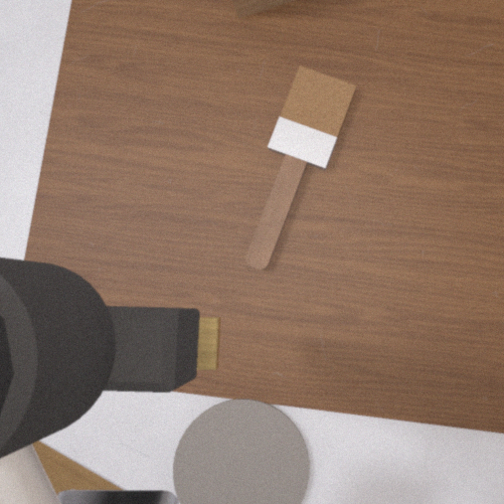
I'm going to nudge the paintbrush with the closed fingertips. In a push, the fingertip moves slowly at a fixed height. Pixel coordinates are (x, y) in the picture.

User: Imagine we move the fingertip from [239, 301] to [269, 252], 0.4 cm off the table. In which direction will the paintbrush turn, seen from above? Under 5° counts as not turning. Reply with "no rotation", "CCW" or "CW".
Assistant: no rotation
